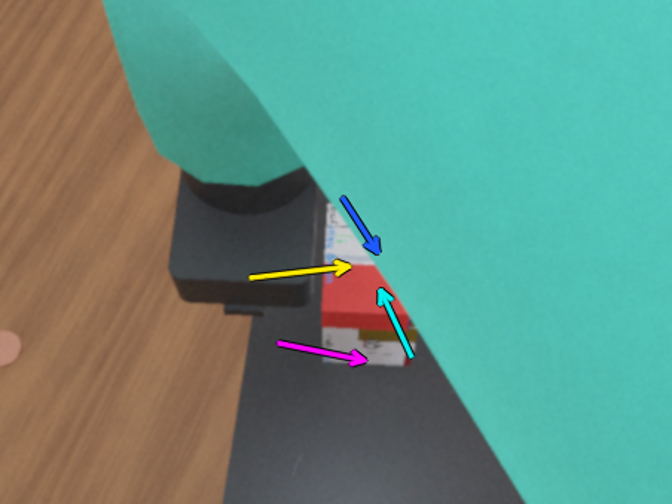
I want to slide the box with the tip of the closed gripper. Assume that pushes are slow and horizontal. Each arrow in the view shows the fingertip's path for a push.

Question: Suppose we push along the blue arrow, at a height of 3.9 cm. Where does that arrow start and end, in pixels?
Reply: From [343, 198] to [377, 251]

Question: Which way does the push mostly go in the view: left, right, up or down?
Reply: down

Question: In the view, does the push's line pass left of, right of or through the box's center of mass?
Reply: Right of it

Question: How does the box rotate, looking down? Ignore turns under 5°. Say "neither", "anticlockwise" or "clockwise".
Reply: clockwise
